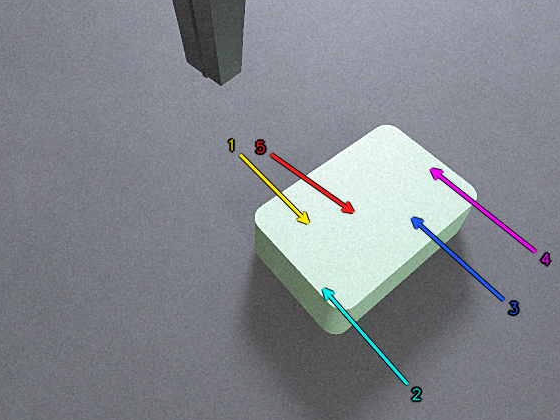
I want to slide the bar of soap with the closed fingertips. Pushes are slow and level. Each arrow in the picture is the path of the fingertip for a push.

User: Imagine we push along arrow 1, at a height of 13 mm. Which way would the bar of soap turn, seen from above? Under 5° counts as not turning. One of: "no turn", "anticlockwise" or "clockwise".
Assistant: anticlockwise
